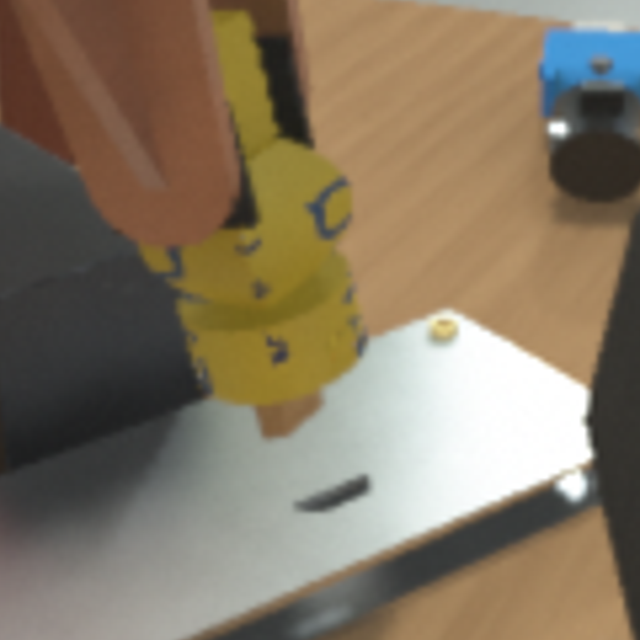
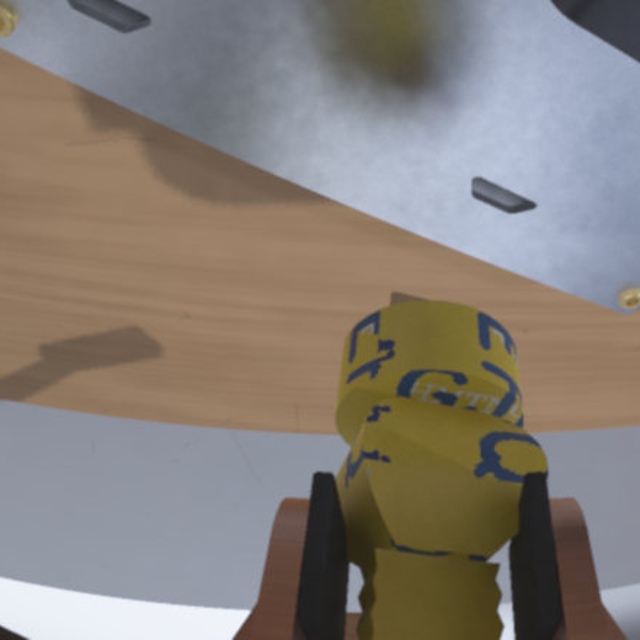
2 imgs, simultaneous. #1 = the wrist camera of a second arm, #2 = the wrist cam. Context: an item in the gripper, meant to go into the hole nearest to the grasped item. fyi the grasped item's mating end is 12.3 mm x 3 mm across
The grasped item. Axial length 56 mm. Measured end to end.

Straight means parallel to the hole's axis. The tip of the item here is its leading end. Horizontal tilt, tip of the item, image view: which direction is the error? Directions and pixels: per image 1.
Right

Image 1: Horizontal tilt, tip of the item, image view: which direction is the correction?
Left

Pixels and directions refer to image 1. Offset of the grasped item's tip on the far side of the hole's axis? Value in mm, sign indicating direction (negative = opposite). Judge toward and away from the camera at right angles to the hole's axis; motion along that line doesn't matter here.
-12.0

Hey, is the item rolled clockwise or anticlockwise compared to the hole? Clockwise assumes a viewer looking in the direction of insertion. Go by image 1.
Anticlockwise

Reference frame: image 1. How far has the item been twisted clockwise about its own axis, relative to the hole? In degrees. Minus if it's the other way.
-17

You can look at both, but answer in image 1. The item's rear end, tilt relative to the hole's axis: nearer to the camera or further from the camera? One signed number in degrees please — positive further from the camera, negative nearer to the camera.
0

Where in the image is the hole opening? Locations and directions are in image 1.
(337, 496)

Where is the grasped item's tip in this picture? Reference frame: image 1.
(299, 418)

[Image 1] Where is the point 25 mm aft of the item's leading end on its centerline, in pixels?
(255, 255)

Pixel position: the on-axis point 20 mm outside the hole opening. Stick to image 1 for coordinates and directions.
(334, 377)

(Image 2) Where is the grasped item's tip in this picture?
(429, 307)

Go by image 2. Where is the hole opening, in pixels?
(500, 198)

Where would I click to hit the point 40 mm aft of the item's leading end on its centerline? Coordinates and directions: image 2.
(429, 572)

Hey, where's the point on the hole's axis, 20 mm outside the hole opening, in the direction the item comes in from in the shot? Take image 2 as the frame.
(518, 299)

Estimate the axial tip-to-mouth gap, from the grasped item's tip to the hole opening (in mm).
20.7 mm

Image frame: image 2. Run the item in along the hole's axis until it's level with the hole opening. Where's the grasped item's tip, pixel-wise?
(420, 199)

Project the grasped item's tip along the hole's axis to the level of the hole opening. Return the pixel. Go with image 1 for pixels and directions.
(303, 545)
